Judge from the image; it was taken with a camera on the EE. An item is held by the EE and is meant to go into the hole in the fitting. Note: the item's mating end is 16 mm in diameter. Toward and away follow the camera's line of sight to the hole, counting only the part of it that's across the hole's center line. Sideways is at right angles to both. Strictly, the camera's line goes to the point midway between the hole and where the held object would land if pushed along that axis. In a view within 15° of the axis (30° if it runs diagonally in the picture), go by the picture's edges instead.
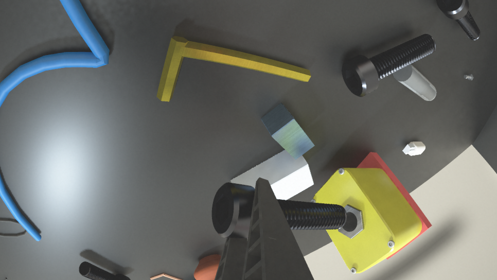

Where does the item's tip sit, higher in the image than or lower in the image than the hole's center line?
Higher

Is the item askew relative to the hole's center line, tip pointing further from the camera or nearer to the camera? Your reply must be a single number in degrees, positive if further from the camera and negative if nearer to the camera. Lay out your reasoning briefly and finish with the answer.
If it were straight, the item would be seen about 37° from end-on
It's seen about 38° from end-on
Its tail end leans 38 - 37 = 1° further from the camera, so its tip points nearer to the camera
Answer: -1

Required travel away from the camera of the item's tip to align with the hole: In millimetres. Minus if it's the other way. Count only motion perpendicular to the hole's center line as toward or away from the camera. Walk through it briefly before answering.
Tip at (337, 216), hole at (348, 221)
Gap along the axis ≈ 51.2 mm
Pushed straight in, it lands at (375, 207)
Its miss has a component of 28.8 px nearer to the camera
Scale that way ≈ 1.04 px/mm
Offset = 28.8 / 1.04 = 27.7 mm
Answer: 27.7

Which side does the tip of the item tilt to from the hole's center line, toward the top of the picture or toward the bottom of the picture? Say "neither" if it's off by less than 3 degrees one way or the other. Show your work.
Tip at (337, 216)
50 mm back along its center line: (275, 214)
If it were straight, that would be at (276, 228)
The difference has a component of 14.7 px toward the top of the picture
At about 1.98 px/mm, that's 14.7 / 1.98 = 7.4 mm
Its tail end leans asin(7.4 / 50) = 9° that way, so its tip points toward the bottom of the picture
Answer: Down

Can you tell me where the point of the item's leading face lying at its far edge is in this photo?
(328, 219)

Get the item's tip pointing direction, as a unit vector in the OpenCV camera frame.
[0.84, 0.21, 0.49]

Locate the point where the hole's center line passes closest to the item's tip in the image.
(308, 231)

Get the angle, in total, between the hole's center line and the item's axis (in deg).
9 degrees
